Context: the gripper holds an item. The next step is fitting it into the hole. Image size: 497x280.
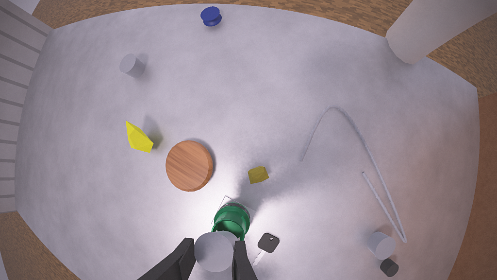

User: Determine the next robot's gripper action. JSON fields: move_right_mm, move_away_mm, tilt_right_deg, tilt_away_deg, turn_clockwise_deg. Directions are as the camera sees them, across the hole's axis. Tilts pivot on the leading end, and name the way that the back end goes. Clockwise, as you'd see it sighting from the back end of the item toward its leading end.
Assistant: {"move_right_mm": -0.4, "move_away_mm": -1.2, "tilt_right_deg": 12, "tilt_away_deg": 13, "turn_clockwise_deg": 0}
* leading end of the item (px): (224, 246)
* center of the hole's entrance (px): (227, 234)
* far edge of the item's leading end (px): (218, 259)
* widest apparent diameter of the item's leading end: 32 px
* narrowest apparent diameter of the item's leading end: 30 px
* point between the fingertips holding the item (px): (214, 251)
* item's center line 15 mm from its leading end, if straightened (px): (221, 254)
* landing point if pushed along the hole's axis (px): (227, 236)
